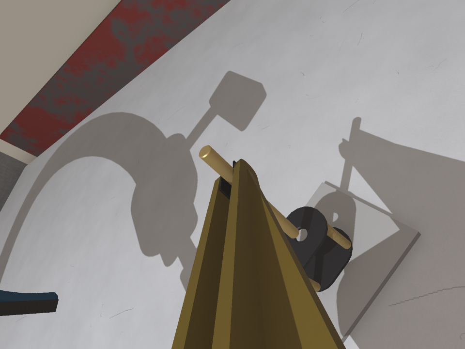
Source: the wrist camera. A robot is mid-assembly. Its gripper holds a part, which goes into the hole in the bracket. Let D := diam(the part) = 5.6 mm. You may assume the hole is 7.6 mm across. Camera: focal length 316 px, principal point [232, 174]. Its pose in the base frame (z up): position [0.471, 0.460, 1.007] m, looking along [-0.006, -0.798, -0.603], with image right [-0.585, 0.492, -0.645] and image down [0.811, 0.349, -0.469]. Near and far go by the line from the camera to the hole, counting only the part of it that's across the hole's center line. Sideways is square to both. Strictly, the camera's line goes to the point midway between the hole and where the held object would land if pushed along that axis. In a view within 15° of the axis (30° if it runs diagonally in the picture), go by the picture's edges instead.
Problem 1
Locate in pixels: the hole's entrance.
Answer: [300, 234]
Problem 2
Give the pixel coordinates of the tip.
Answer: [294, 233]
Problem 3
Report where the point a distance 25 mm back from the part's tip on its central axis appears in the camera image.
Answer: [269, 210]
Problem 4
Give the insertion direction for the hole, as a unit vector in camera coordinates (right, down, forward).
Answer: [0.64, 0.47, 0.60]
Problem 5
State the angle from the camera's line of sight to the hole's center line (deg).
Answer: 37
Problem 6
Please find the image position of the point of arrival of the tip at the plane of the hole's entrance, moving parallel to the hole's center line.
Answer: [303, 239]
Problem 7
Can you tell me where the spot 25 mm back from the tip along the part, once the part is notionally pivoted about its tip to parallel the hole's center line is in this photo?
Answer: [265, 214]
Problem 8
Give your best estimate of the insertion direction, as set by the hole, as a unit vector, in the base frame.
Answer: [0.00, 0.00, -1.00]
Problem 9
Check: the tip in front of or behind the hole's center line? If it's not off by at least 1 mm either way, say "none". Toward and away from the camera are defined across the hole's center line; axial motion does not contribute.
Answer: In front
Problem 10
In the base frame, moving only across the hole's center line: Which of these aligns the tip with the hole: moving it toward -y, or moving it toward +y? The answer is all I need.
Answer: -y
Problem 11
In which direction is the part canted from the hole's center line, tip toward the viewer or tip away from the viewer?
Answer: Away
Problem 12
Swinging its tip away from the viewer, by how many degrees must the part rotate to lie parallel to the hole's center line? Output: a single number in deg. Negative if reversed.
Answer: -2
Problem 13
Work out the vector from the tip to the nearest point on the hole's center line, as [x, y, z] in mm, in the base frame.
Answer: [-1.3, -3.6, 0.0]
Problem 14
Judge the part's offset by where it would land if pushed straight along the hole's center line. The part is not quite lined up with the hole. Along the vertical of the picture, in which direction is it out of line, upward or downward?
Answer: Downward
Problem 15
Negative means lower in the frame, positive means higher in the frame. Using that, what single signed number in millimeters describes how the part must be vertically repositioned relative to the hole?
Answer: +1.5 mm
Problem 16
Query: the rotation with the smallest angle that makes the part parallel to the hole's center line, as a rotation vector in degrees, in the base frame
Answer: [2, 5, 0]
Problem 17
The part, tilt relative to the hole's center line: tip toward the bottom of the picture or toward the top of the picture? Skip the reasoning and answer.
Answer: Down
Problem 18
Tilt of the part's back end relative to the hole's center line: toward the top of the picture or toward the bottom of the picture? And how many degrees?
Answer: 5° up
